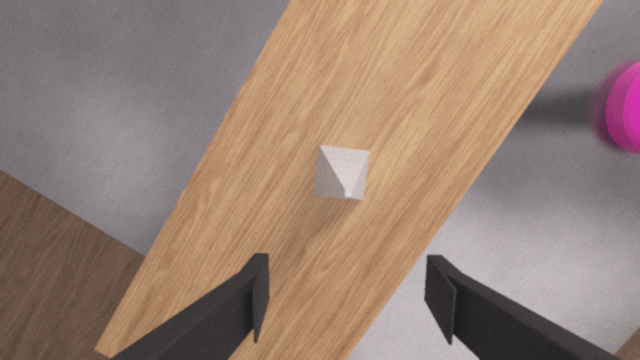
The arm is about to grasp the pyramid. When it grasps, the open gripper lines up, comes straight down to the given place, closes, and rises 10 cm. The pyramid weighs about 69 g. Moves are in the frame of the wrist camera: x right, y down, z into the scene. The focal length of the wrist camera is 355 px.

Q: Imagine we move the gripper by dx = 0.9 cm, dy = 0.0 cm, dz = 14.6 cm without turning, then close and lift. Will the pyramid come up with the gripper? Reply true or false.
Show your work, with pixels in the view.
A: Open fingertips: (306, 226) and (381, 226)
Their height above the table: 6.5 cm
Way in: clear.
Between the pads: nothing. They close 1.4 cm to the side of it.
Answer: false

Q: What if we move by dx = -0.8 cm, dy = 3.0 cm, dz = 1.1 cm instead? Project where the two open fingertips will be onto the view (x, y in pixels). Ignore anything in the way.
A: (253, 341) and (398, 343)

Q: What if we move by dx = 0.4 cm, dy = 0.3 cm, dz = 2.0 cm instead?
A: (284, 271) and (420, 272)

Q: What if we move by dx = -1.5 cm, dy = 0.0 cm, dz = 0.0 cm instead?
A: (229, 276) and (385, 277)

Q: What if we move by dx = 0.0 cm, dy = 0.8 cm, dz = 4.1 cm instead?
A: (281, 269) and (400, 270)
